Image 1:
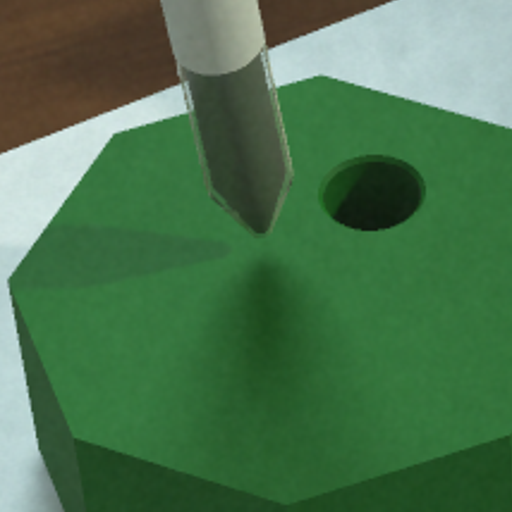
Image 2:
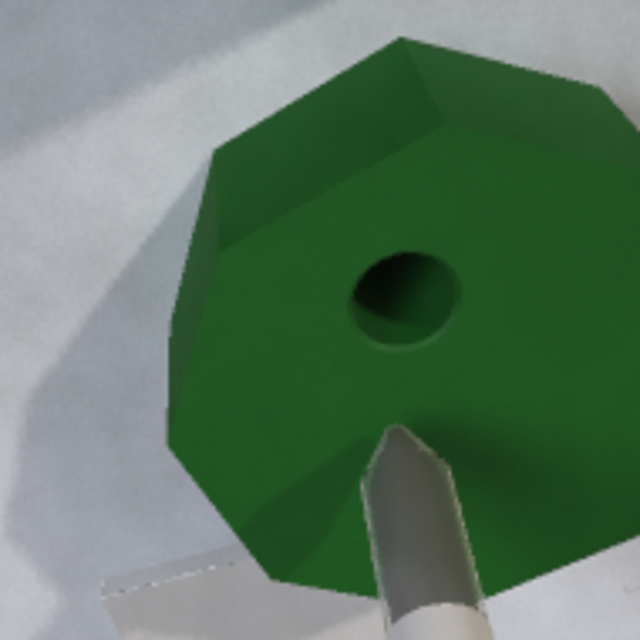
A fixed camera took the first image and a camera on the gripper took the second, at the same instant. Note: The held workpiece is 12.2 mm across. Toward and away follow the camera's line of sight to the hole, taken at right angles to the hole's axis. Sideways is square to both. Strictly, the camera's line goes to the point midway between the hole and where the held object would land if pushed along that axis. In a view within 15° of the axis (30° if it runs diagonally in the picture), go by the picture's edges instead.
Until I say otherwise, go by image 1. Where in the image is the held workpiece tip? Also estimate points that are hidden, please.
(261, 230)

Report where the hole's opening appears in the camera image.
(371, 192)

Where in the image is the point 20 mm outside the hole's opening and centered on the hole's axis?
(363, 91)

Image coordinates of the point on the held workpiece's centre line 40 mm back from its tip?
(216, 31)

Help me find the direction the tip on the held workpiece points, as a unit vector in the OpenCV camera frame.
[0.08, 0.66, 0.75]

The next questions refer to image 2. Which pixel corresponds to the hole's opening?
(404, 303)

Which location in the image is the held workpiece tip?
(395, 431)

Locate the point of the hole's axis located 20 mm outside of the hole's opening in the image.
(429, 382)

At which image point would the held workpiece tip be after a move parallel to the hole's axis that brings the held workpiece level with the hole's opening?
(391, 417)

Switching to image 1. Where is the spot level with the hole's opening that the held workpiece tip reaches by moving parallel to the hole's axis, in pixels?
(263, 248)

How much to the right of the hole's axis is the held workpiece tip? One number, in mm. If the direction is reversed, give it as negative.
-16.1

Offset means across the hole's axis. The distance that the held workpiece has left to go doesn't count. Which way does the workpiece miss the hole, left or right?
left

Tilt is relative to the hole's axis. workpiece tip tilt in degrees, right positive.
4.3

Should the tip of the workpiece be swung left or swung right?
It should be swung left.

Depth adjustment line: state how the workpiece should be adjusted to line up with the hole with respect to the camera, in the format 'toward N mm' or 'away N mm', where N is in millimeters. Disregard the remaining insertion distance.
away 9.2 mm

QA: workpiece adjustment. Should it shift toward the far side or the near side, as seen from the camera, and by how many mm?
Far side, 9.2 mm
